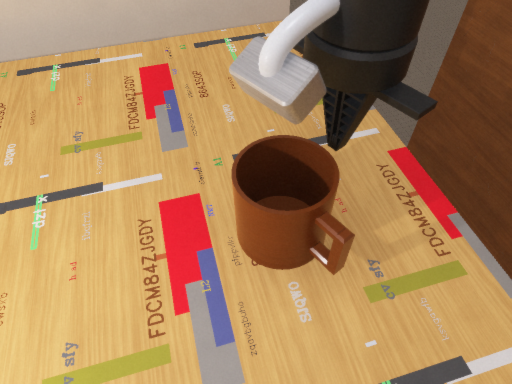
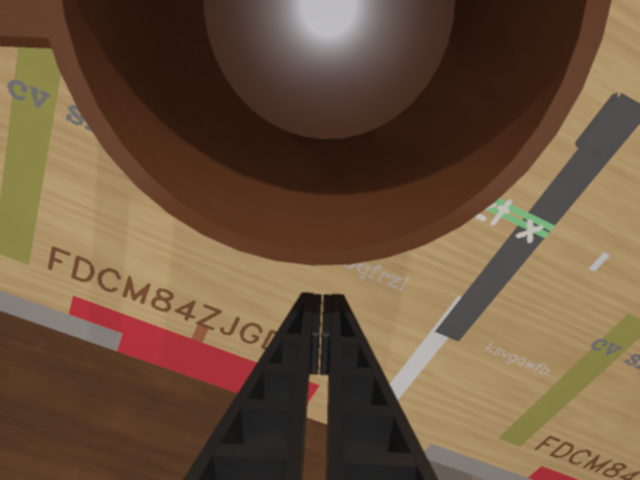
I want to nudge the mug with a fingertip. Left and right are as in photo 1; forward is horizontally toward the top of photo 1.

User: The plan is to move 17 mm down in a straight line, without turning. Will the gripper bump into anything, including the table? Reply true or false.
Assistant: false
